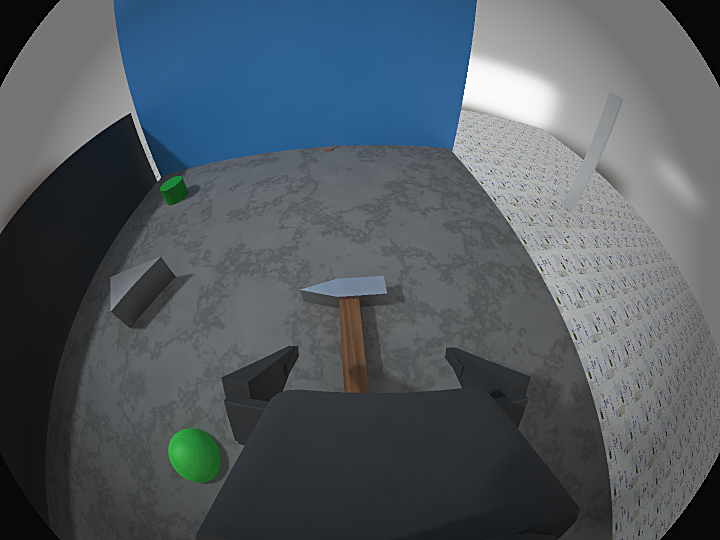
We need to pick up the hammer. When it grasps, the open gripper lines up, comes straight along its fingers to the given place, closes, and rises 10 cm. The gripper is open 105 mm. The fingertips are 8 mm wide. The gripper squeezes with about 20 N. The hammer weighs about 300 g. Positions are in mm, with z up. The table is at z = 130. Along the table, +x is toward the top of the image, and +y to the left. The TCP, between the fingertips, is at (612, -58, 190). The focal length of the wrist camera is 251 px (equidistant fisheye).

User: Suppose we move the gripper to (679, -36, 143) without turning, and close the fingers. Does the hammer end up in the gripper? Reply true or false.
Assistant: true

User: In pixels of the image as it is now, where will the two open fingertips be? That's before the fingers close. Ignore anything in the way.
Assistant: (294, 304) and (399, 307)

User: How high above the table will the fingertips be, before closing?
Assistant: 13 mm
